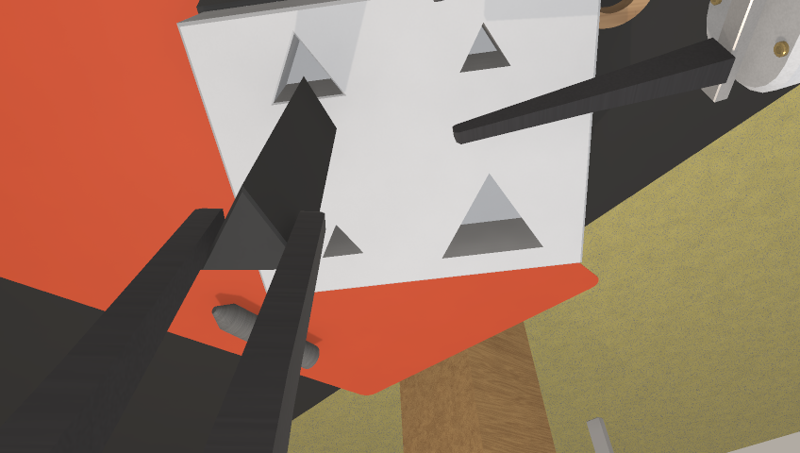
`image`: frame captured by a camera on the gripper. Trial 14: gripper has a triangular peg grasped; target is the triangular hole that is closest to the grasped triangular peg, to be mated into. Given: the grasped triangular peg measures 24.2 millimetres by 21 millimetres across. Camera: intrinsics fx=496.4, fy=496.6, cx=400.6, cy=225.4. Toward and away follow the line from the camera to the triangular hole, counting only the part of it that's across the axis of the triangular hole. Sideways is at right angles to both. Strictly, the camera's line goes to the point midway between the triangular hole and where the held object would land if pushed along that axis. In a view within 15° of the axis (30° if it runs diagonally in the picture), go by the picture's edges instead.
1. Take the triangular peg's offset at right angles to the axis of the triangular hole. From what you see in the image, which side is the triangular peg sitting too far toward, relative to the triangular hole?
The right
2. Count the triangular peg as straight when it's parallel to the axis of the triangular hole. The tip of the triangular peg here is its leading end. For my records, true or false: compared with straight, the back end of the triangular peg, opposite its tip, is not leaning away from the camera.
True
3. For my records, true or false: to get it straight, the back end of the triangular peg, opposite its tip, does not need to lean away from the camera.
False
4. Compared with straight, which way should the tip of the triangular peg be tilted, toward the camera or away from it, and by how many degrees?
Toward the camera, 2°
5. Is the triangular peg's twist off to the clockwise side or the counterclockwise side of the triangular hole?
clockwise
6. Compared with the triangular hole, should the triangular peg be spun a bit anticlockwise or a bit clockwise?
anticlockwise
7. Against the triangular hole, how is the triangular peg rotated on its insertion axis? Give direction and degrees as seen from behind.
Clockwise 9°
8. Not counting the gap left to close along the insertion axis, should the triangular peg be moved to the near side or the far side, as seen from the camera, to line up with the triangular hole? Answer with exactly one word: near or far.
near
